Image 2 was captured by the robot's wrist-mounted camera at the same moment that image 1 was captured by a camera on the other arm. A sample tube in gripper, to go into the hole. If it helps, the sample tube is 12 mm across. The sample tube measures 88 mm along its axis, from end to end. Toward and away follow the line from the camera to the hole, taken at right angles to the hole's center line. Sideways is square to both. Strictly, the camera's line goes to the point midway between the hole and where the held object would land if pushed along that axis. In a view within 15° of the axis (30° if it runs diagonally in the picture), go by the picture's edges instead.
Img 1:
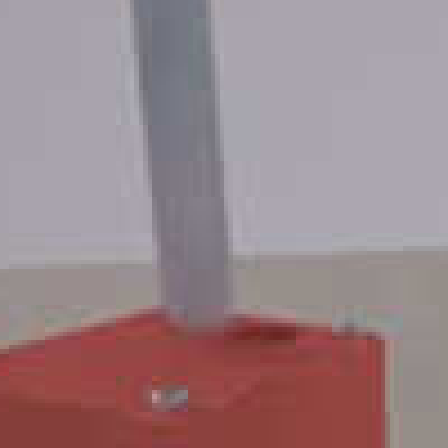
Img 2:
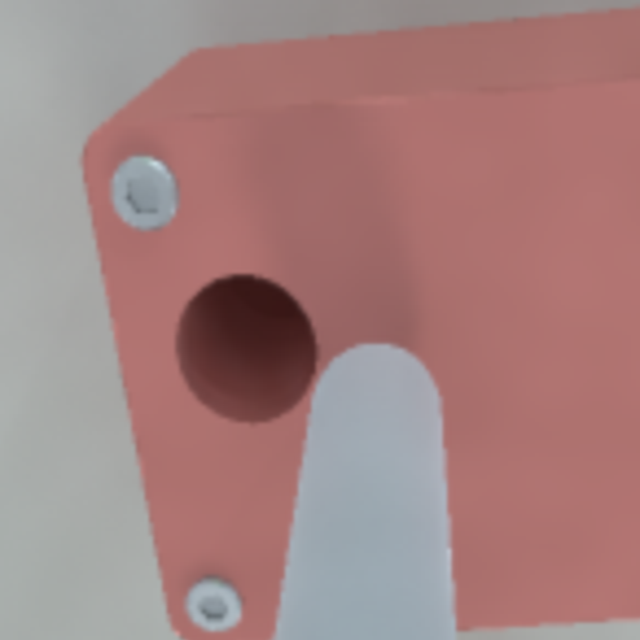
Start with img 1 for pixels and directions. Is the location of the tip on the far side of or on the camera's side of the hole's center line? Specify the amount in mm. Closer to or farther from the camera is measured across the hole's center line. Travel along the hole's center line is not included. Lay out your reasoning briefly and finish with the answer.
Img 1: tip at (201, 333), hole at (263, 334)
Img 2: tip at (377, 393), hole at (246, 351)
Let g be the gap along the axis, d the offset away from img 1's camera, and s the offset to the right in img 1
s ≈ -10.6 mm
In img 1 it looks 0.4 mm out along the axis: 0.97 g + 0.24 d + 0.01 s = 0.4
In img 2 it looks -1.3 mm out along the axis: 0.28 g + 0.87 d - 0.41 s = -1.3
Solving: g = 2.3 mm, d = -7.2 mm
Answer: camera's side, 7.2 mm
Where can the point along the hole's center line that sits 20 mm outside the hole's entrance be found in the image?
(257, 227)
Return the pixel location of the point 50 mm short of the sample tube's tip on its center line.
(173, 37)
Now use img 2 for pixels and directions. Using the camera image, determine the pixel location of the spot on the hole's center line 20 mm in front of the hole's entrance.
(223, 418)
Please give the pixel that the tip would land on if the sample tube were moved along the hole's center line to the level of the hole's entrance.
(377, 386)
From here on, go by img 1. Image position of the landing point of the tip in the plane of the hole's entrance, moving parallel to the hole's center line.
(202, 346)
